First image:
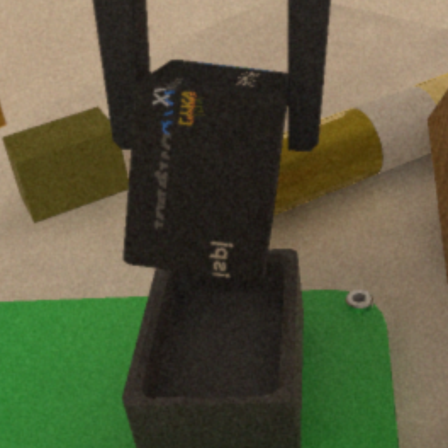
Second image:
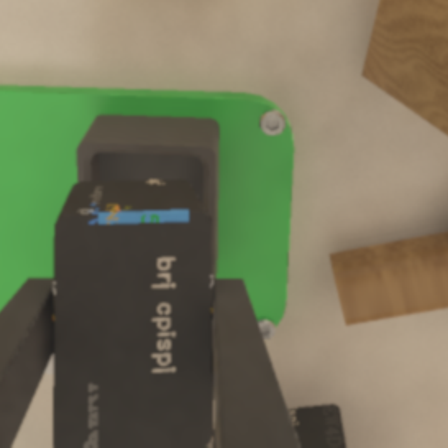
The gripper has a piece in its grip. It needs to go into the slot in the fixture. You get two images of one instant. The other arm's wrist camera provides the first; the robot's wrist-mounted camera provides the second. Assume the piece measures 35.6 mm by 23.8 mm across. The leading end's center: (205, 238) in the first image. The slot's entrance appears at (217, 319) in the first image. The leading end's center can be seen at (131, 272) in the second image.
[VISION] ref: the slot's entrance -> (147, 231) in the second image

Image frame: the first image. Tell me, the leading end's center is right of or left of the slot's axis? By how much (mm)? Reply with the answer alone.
0 mm

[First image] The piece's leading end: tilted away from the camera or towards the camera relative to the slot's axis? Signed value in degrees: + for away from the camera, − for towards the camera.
-16

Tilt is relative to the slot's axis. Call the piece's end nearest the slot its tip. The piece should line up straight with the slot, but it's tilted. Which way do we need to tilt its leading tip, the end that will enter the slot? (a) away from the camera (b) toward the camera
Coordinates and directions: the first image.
a

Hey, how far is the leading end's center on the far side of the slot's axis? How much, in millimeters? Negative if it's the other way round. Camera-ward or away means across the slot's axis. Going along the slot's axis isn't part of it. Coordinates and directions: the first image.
2

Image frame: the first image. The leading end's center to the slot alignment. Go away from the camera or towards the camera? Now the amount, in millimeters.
2 mm towards

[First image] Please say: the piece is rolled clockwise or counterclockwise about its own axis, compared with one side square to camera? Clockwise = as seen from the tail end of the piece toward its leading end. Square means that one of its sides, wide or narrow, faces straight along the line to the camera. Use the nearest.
Clockwise

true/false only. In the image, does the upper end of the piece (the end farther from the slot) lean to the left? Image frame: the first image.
false

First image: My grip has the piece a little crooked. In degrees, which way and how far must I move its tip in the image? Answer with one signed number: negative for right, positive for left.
-15°
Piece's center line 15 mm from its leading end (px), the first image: (213, 159)
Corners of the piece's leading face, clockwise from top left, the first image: (159, 203), (273, 218), (264, 283), (119, 264)
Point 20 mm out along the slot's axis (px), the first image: (202, 236)
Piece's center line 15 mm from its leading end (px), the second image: (132, 298)
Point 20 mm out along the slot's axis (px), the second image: (130, 289)
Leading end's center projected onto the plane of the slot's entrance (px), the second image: (146, 222)
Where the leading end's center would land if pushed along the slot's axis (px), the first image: (218, 311)
